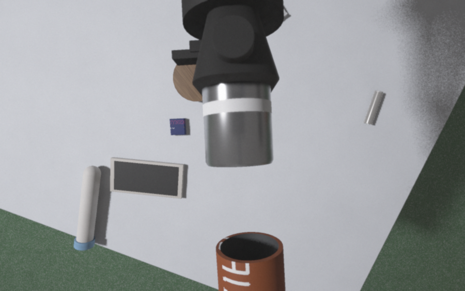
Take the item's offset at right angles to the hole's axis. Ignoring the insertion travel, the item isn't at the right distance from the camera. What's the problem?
It's too close to the camera.
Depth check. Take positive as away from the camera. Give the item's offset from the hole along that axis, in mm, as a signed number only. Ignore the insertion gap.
-11.8
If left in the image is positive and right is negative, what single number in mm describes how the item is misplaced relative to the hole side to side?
+1.3 mm
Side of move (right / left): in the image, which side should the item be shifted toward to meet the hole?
Right
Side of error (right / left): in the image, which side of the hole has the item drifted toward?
Left
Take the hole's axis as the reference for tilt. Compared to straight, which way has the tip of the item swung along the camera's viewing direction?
Toward the camera
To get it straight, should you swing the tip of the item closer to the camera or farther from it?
farther
